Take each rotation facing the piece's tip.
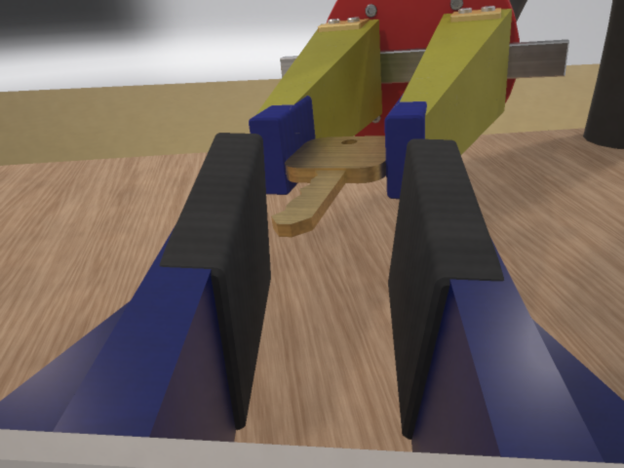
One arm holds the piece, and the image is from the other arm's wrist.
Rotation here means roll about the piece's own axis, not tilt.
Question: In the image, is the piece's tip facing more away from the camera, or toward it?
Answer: Toward
